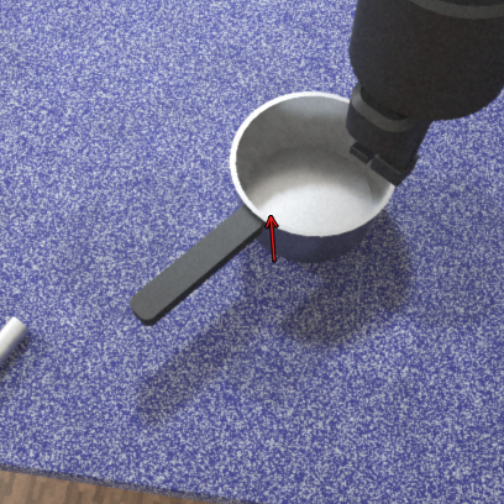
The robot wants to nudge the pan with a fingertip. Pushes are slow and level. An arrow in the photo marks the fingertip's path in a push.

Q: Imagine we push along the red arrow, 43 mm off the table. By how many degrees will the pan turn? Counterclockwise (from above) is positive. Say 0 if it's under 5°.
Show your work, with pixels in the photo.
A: The push goes from (274, 260) to (270, 216).
In the photo, it goes mostly up.
The center of mass is at (303, 192). Projected to the push's height, it's at (305, 180).
The push's line passes left of the center of mass.
Pushing up, left of the center of mass, turns it clockwise.
Answer: -14
